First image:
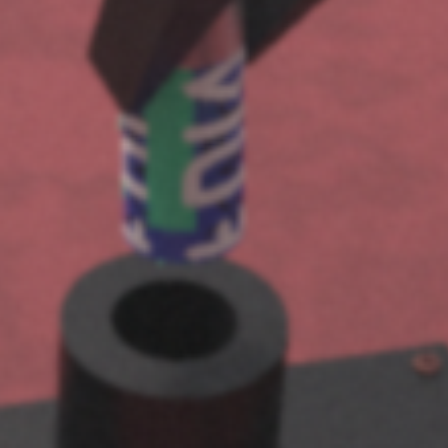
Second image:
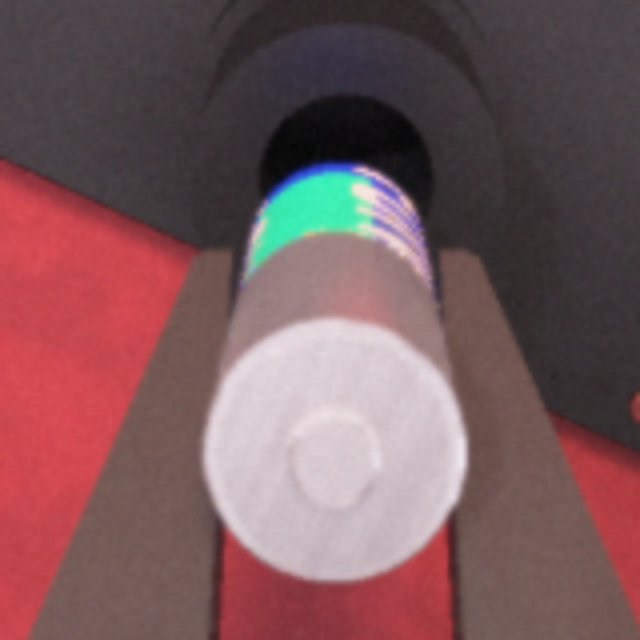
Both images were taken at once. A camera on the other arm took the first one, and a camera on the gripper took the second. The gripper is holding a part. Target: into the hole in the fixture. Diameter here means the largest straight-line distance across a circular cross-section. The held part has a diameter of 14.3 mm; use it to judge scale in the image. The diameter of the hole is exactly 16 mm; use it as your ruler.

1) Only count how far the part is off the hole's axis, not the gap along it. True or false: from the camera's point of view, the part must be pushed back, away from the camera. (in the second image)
False
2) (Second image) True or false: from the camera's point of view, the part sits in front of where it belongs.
False
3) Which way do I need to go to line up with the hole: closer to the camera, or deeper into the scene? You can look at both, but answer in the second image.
Closer to the camera.
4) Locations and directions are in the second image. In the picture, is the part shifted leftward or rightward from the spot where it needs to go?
It's shifted leftward.
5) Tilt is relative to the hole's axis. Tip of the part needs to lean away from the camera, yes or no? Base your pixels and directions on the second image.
No
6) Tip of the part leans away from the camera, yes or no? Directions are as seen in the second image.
Yes
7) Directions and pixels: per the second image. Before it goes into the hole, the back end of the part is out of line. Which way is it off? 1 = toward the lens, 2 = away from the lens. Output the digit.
1
